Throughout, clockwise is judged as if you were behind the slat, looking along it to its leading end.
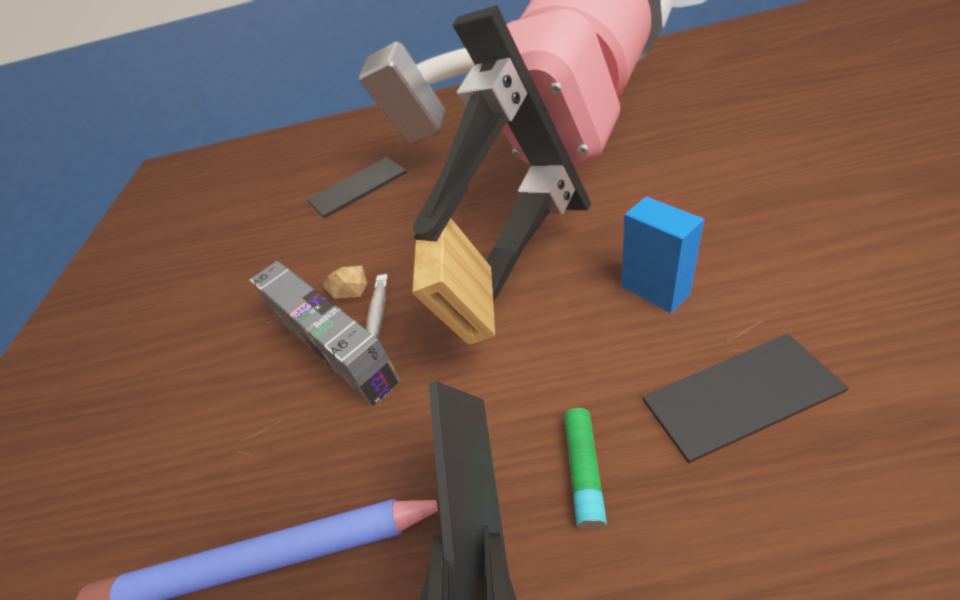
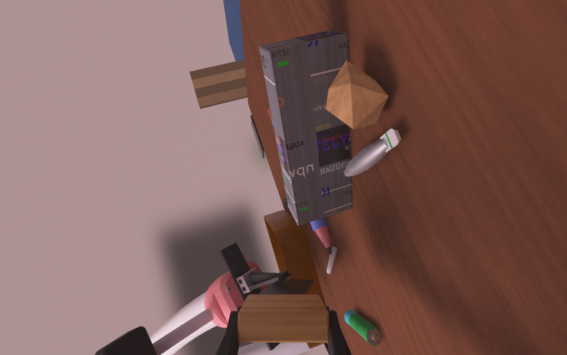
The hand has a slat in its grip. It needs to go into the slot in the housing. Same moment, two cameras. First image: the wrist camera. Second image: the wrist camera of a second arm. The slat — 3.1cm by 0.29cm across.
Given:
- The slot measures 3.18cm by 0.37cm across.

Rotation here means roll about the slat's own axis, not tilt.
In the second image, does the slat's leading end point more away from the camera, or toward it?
toward
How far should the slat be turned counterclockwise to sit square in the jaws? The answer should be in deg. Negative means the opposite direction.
-30
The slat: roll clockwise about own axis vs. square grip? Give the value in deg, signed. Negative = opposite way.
-30
